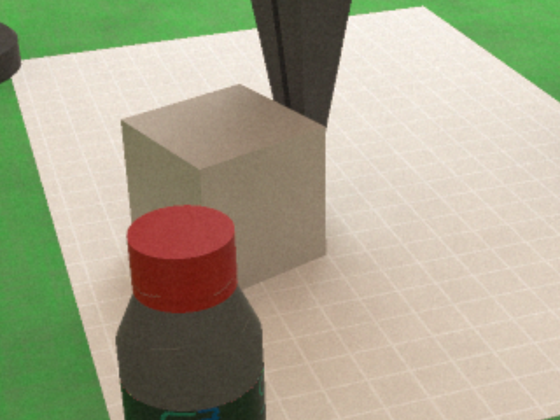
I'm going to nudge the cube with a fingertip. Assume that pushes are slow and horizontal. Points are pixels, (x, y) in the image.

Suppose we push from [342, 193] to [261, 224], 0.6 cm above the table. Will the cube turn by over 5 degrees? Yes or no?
No
